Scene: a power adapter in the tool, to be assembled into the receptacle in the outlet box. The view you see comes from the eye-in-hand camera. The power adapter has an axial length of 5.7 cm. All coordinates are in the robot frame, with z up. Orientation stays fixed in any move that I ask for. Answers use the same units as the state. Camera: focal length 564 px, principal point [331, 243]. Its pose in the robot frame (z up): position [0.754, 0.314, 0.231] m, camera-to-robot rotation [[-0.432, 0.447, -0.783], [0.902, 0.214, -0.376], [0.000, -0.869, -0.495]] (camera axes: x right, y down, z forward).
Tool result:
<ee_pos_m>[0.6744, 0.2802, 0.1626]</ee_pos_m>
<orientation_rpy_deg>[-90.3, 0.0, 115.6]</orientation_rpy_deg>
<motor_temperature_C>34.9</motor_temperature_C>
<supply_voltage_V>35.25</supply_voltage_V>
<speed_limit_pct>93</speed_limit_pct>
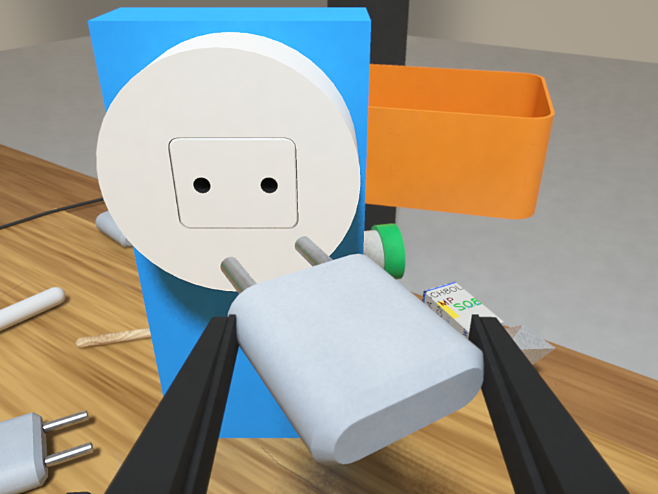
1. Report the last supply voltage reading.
35.25 V
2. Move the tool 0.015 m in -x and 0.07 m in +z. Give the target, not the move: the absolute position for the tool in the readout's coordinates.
[0.6594, 0.2802, 0.2326]
